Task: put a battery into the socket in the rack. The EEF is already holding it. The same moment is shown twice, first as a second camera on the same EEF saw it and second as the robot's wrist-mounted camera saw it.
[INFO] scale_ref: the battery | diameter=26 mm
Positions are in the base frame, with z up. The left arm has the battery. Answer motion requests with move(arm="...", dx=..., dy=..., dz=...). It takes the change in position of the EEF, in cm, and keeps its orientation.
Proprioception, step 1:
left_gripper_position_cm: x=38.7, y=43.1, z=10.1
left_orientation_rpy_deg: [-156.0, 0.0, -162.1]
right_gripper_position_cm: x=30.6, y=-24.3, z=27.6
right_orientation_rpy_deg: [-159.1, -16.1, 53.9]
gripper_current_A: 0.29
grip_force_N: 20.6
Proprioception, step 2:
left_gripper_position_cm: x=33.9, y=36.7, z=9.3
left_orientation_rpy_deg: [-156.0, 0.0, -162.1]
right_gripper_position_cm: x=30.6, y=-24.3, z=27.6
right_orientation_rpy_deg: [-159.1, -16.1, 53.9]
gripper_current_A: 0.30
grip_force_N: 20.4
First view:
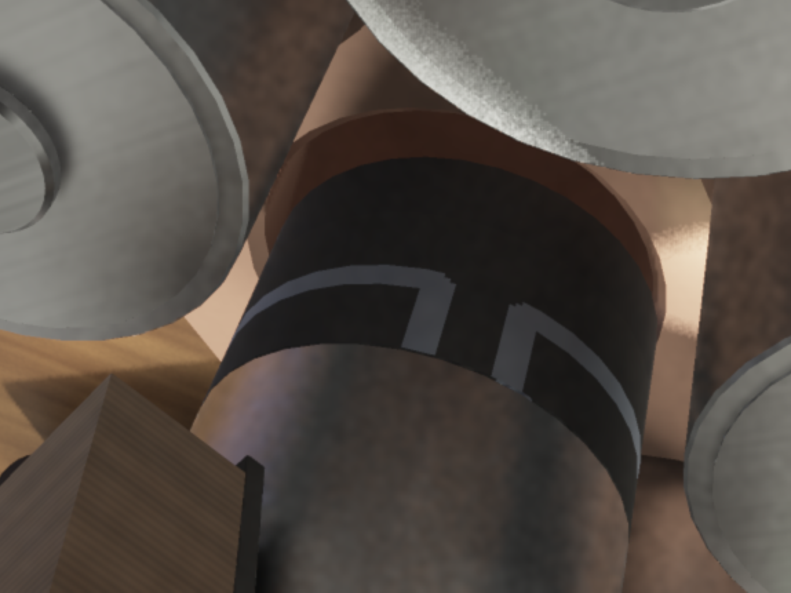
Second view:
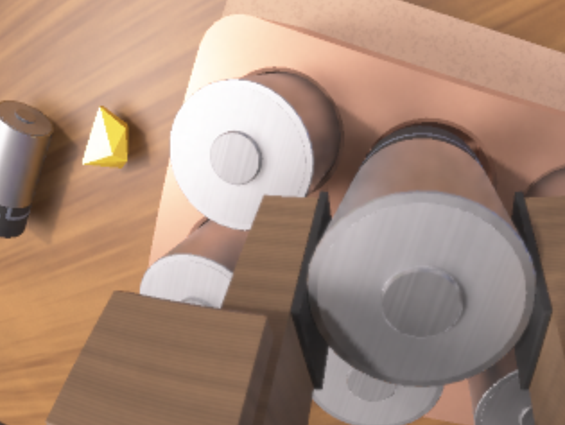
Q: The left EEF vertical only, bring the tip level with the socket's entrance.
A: move(arm="left", dx=0.0, dy=0.0, dz=-0.1)
